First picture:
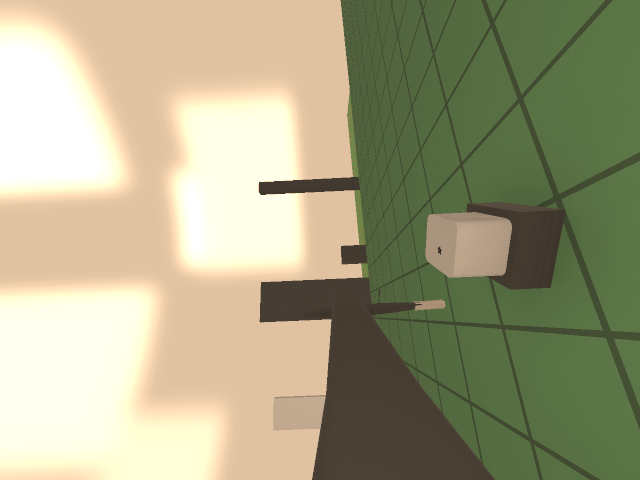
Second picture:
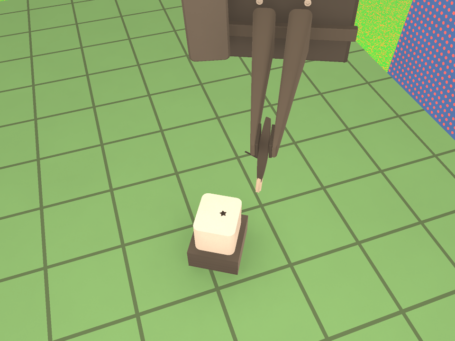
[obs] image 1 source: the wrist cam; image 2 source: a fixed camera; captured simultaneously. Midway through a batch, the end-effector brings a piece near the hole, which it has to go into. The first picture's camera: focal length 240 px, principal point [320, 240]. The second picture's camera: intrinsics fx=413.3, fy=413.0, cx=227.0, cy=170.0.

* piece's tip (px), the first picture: [443, 303]
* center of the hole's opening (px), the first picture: [439, 250]
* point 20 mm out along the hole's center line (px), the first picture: [398, 252]
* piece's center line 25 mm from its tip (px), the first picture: [386, 308]
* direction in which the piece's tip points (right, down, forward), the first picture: [1.00, -0.08, -0.01]
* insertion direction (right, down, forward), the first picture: [1.00, -0.05, -0.01]
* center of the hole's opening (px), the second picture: [223, 213]
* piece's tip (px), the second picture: [257, 190]
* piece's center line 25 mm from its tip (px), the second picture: [261, 164]
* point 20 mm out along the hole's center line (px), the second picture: [222, 193]
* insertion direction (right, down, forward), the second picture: [0.00, 0.65, 0.76]
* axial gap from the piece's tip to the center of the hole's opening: 5.5 mm
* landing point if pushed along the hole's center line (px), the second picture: [257, 196]
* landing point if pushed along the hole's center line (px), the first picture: [456, 303]

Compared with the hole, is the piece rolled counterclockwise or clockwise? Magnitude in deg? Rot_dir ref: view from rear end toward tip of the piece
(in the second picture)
Can't tell exactly from this view: somewhere between 37 degrees clockwise and 11 degrees counterclockwise. A closer look or another angle would help.

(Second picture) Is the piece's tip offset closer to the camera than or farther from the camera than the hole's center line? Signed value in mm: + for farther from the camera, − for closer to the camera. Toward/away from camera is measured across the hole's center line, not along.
14.7

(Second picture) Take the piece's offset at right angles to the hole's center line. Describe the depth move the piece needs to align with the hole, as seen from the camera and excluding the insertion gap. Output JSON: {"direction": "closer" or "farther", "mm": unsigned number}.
{"direction": "closer", "mm": 14.7}

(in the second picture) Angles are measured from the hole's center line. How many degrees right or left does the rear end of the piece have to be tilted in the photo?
2° left.

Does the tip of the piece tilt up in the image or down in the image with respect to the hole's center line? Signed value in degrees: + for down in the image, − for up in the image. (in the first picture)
-2

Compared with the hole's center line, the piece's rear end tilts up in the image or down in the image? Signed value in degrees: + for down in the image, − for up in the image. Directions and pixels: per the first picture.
2
